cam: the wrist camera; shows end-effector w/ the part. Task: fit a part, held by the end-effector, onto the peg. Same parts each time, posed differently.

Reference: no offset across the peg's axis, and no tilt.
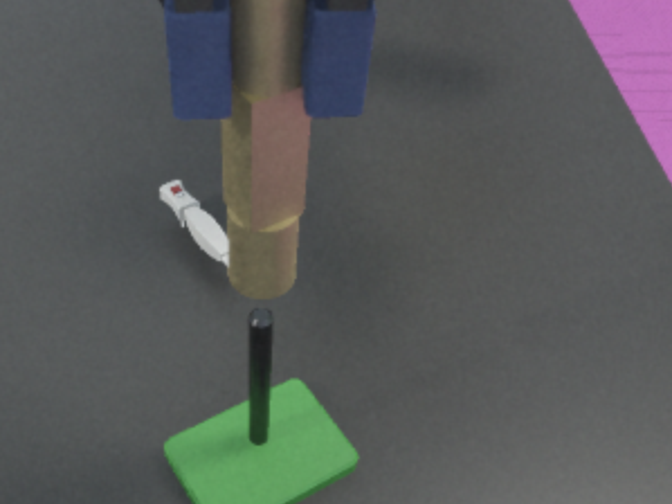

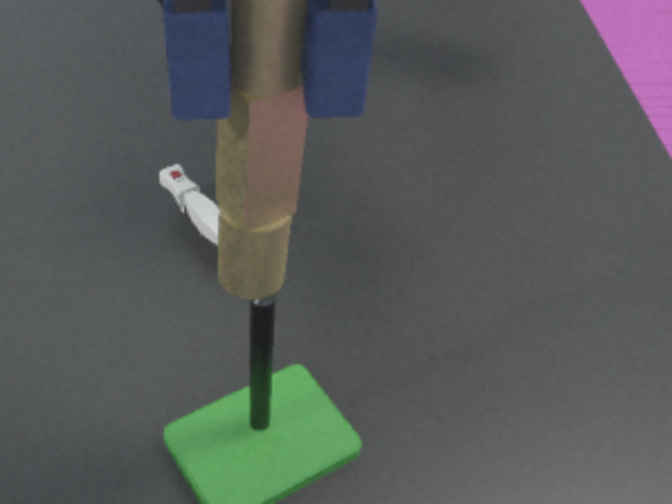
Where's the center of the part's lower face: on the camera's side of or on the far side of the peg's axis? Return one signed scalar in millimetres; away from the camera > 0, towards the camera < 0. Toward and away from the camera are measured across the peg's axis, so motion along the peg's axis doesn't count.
-0.8
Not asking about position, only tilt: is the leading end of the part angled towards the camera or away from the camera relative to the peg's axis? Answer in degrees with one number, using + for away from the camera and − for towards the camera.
0.0

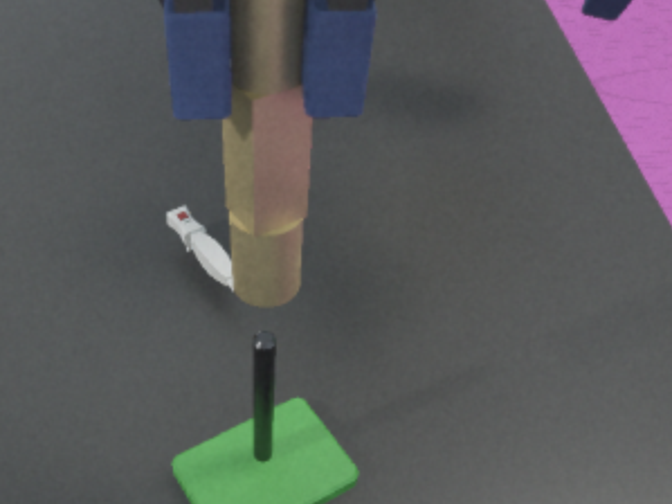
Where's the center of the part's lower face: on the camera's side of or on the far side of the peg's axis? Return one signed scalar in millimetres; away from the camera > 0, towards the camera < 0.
-4.6
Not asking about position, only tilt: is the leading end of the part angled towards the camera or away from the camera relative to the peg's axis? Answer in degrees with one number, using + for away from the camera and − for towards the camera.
-1.9

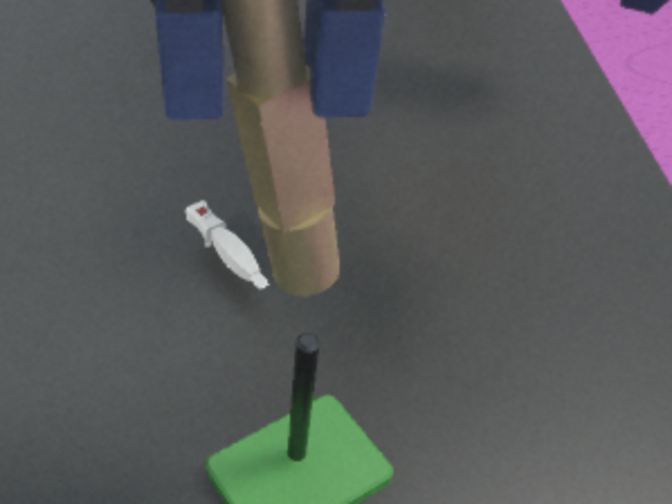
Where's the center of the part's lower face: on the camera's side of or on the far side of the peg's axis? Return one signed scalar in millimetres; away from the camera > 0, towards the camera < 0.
0.1
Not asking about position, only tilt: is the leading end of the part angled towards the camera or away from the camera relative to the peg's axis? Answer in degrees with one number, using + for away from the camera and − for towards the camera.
1.8

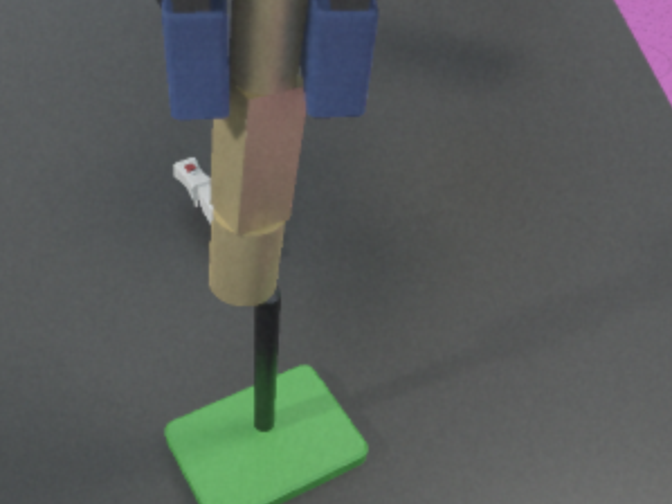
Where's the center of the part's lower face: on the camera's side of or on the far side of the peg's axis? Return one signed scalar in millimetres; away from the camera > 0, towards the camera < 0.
-0.2
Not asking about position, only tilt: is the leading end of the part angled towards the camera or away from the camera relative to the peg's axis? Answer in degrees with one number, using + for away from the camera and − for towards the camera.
-3.1

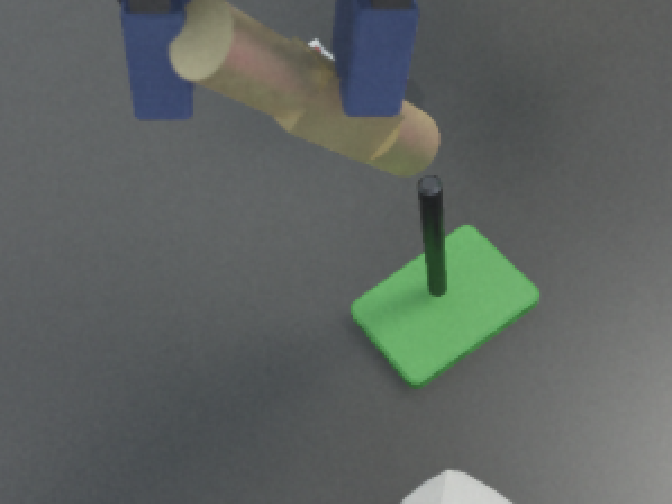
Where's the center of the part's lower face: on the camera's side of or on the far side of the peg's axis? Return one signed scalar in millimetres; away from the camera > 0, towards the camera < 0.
-0.9
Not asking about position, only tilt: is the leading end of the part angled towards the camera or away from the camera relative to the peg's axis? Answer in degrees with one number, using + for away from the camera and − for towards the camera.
22.3

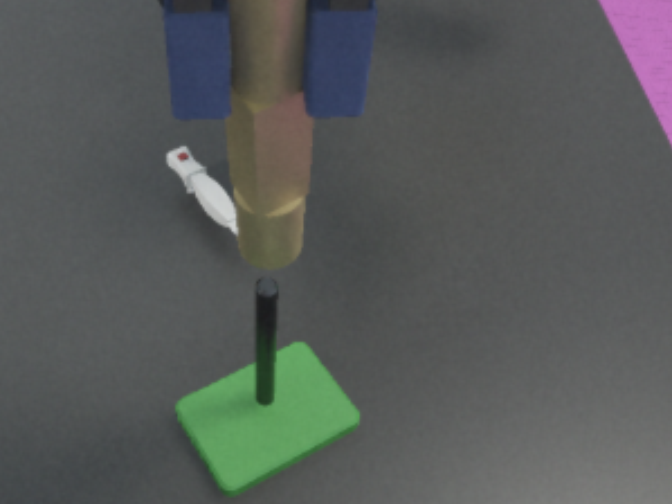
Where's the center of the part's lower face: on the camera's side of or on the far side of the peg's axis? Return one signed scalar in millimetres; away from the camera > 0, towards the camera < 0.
-1.0
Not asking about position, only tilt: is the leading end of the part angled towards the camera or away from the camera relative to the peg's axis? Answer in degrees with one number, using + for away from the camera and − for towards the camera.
7.9

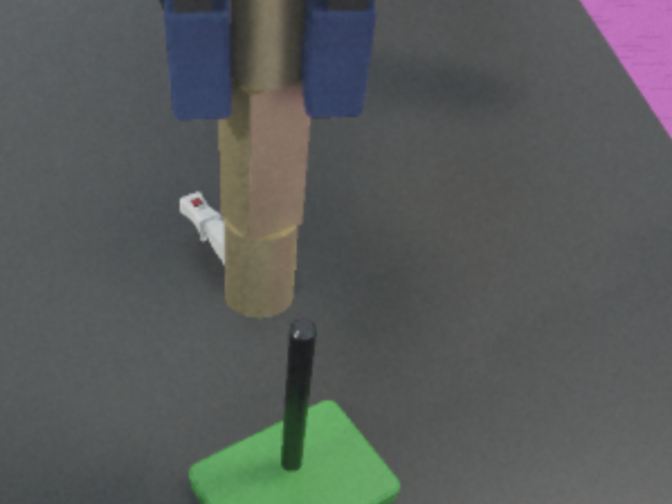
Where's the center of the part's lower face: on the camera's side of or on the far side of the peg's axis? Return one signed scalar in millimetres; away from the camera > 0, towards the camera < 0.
3.9
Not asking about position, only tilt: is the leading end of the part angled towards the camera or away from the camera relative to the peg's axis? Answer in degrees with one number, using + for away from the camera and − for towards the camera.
-5.6
